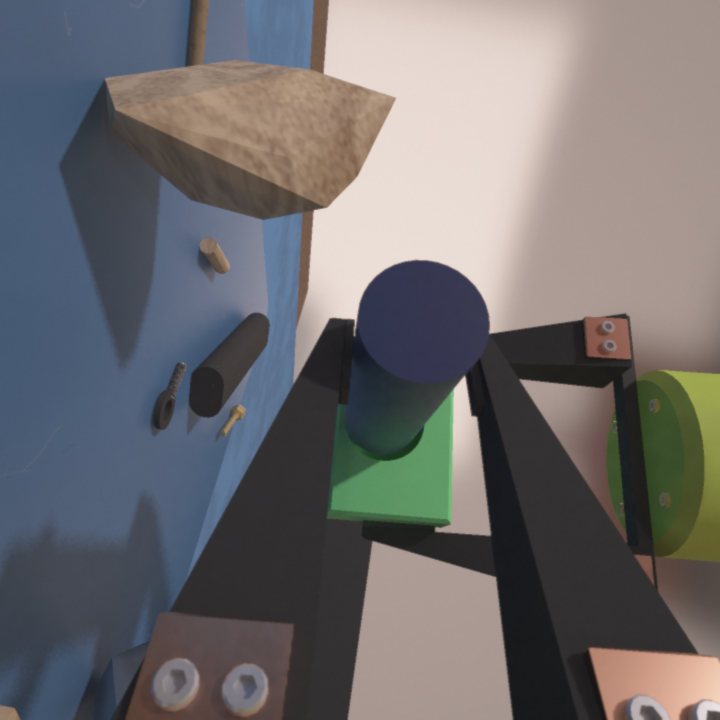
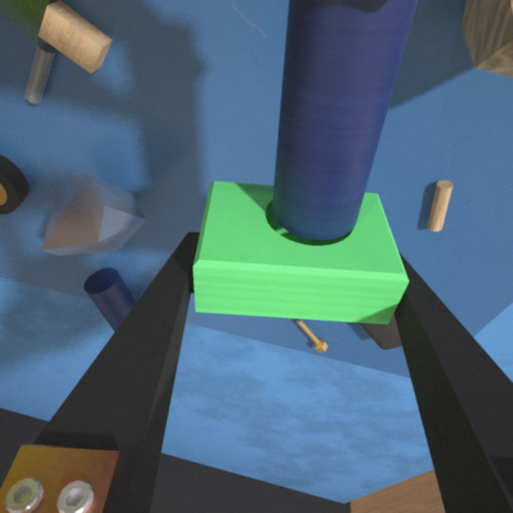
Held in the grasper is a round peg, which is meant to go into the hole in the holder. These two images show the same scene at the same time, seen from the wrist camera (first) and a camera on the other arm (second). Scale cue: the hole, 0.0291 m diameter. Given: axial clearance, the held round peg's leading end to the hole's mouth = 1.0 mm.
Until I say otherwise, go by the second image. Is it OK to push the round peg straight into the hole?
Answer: No. Move the round peg 1.2 mm left and 1.8 mm to the near side. Then push it straight in.
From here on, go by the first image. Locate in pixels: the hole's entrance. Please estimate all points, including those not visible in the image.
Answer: [385, 421]
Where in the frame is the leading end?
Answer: [381, 416]
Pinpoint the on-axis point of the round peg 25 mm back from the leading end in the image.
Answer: [389, 399]
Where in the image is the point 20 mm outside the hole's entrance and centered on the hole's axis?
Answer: [390, 406]
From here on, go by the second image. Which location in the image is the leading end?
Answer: [314, 211]
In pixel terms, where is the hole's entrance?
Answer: [309, 216]
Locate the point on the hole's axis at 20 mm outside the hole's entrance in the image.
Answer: [320, 161]
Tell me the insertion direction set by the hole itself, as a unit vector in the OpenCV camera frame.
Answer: [-0.07, 0.73, 0.68]
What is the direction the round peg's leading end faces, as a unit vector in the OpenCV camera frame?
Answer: [-0.04, 0.72, 0.69]
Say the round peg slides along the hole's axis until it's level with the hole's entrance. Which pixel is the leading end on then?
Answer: [313, 213]
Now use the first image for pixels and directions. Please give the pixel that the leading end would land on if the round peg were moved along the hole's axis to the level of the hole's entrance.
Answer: [381, 417]
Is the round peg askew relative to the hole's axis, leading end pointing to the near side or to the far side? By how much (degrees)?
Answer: 1 degree to the far side
